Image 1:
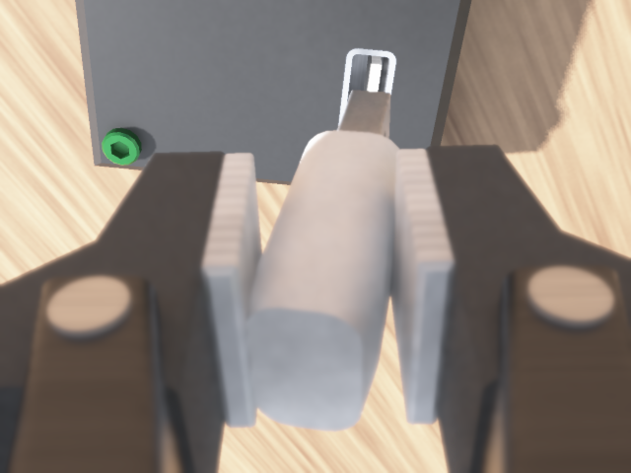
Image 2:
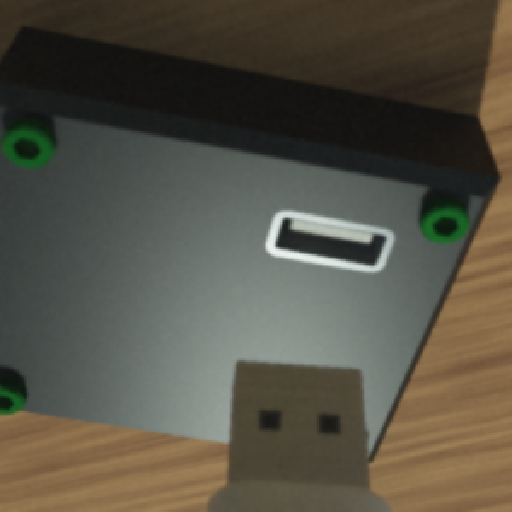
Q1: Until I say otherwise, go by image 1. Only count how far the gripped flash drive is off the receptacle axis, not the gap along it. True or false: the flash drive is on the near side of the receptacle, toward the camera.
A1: True

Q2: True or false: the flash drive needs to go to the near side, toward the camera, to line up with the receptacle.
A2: False

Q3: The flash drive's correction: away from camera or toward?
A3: Away from the camera.

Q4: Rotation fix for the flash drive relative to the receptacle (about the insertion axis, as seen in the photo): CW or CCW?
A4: CW

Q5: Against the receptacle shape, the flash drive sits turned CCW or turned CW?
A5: CCW

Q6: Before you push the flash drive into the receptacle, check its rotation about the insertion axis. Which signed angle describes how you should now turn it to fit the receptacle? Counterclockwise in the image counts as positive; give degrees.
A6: -6°

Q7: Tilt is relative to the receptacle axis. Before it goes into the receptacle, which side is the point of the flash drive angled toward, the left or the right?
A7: It's angled toward the right.
